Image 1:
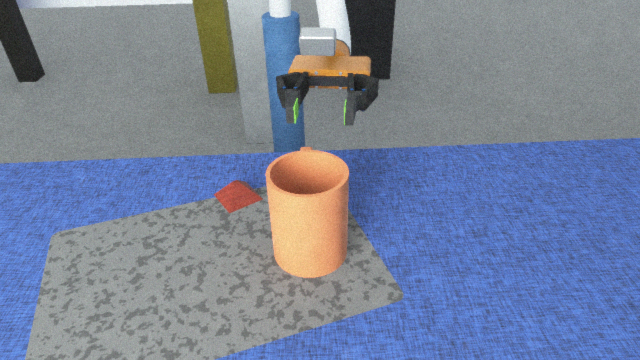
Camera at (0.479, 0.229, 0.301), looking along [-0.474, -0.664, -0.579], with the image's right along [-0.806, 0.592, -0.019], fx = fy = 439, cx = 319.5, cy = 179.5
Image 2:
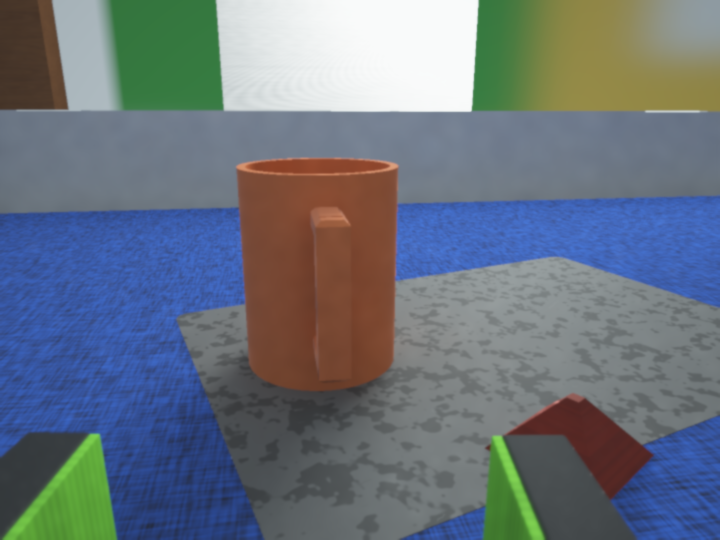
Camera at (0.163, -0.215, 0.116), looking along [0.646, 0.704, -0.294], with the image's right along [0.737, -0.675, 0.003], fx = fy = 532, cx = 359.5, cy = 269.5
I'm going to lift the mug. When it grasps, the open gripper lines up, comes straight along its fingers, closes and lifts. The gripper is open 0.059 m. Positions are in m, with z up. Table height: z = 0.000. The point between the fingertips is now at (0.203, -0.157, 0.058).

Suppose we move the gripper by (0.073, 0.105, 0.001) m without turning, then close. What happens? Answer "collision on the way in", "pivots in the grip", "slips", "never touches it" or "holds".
holds

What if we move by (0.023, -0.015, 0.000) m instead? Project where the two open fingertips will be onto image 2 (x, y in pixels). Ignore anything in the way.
(284, 477) and (643, 479)

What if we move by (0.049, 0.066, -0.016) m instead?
(206, 355) and (395, 356)

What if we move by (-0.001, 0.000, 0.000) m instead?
(100, 498) and (480, 500)

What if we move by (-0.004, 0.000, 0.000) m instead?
(80, 506) and (467, 509)

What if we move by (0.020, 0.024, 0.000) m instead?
(170, 392) and (447, 394)
